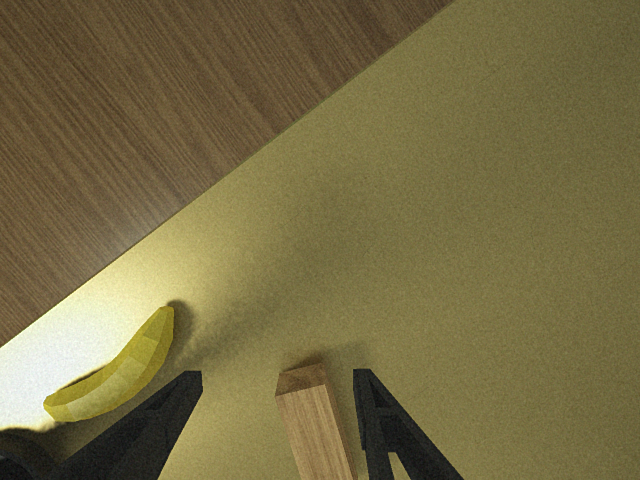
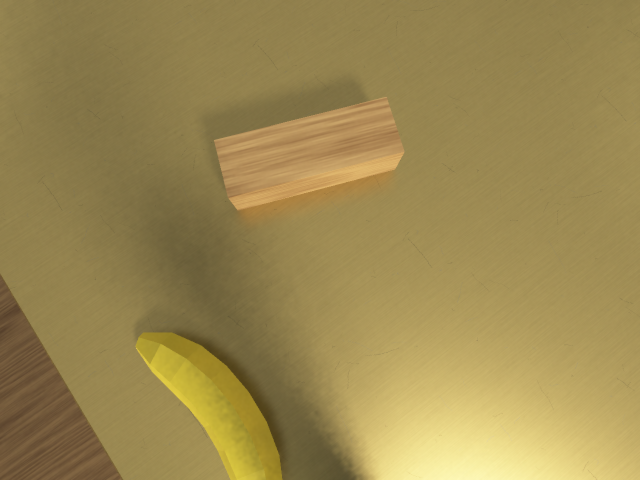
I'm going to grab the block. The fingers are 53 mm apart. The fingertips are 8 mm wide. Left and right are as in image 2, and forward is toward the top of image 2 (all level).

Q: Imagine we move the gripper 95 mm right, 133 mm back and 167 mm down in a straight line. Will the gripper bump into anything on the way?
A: Yes.
